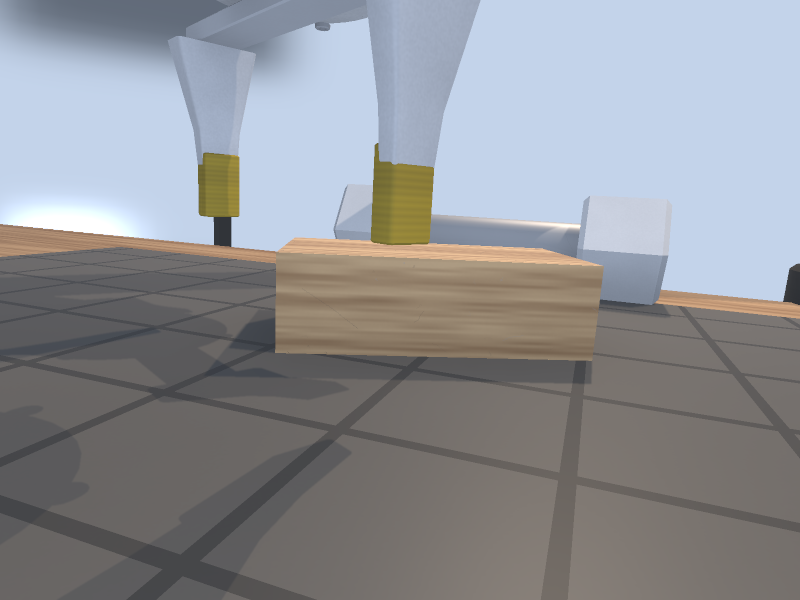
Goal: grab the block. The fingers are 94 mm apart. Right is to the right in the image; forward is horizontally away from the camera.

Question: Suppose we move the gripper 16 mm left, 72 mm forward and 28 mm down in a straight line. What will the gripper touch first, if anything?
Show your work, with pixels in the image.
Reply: Path of the gripper's tip: [289, 226] to [285, 279]
Height above the table: 39 mm to 11 mm
After 33 mm, a finger hits the block at [384, 256].
Answer: The block
